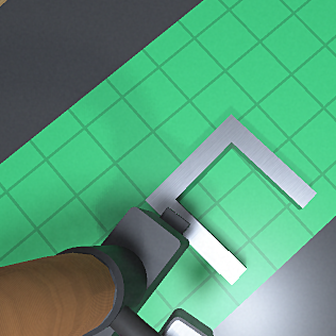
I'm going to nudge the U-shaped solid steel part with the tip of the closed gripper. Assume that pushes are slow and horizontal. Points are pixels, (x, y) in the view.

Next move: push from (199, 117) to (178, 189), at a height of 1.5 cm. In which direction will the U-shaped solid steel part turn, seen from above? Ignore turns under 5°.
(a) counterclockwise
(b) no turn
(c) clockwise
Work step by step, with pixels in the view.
In the view, it goes mostly down.
The center of mass is at (223, 189).
The push's line passes left of the center of mass.
Pushing down, left of the center of mass, turns it counterclockwise.
Answer: a
